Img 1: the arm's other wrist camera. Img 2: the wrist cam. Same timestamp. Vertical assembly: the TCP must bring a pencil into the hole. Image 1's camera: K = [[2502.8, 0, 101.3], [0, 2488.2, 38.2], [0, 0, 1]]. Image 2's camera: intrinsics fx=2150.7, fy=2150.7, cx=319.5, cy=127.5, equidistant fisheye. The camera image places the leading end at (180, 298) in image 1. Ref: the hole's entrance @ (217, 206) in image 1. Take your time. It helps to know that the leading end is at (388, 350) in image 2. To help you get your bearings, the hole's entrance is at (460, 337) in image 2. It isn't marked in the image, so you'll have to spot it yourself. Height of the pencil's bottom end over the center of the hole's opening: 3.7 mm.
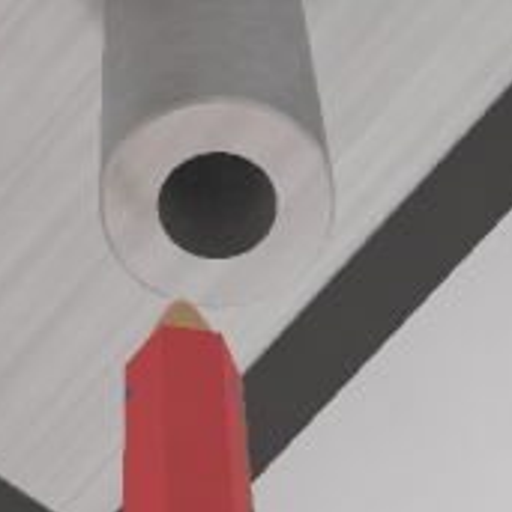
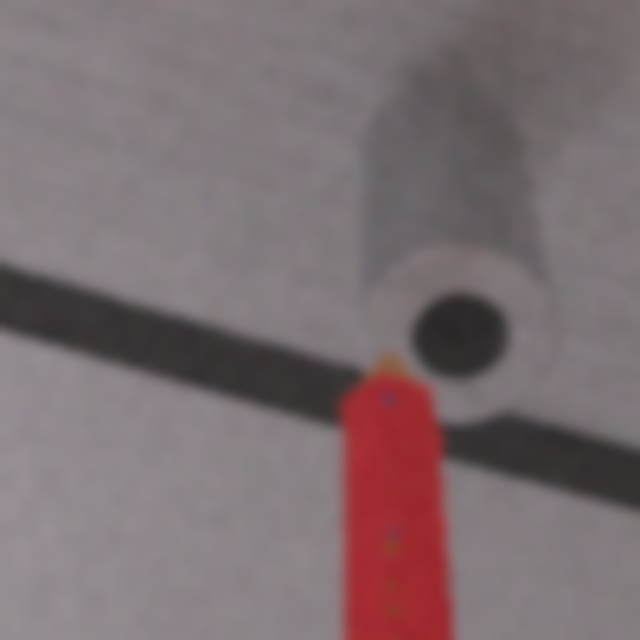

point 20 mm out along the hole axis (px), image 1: (227, 336)
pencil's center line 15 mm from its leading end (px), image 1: (184, 400)
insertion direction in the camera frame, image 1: [0.01, -0.38, 0.93]
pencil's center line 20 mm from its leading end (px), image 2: (393, 470)
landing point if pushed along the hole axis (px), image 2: (387, 330)
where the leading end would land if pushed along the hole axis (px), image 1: (179, 275)
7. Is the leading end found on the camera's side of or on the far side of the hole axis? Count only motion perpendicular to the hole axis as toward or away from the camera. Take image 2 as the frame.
camera's side
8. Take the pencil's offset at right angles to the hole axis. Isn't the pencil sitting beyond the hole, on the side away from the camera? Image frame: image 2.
No
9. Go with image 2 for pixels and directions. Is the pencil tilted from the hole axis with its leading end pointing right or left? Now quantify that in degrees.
0°
